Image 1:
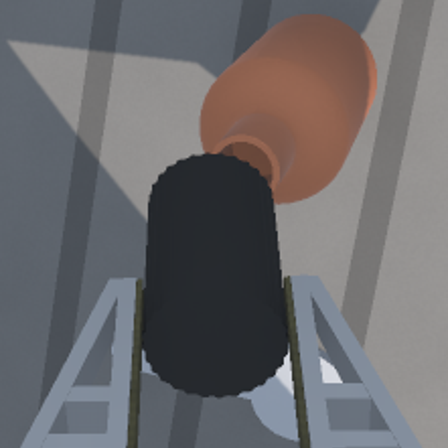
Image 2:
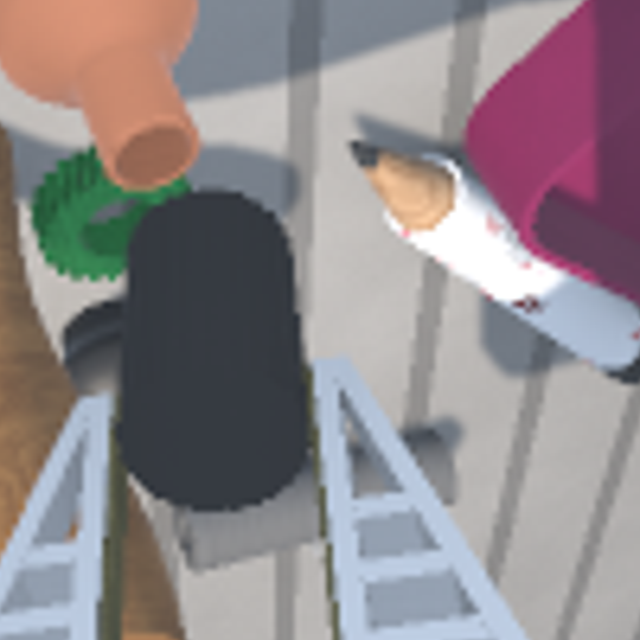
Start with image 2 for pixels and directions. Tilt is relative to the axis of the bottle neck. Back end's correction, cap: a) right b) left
a

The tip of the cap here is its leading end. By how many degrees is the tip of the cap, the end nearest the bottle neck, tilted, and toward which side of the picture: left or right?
13° to the right

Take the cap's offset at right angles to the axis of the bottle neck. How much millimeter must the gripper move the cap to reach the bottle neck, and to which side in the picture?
1.1 mm to the left

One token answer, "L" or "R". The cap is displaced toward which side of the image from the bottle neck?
R

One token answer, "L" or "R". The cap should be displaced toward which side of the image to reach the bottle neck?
L

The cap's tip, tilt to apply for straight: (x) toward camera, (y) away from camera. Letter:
x
